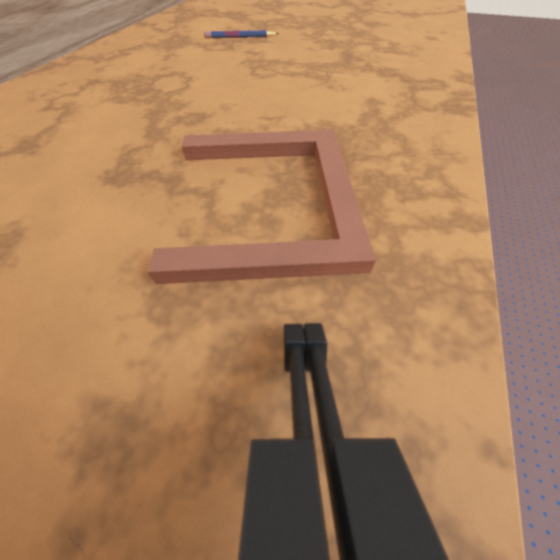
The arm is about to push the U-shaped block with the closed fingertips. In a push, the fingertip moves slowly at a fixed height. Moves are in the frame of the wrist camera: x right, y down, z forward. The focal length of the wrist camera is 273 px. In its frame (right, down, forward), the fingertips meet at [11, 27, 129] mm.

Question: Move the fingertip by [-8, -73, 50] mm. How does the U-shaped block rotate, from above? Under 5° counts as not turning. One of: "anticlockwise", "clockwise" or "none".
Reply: none
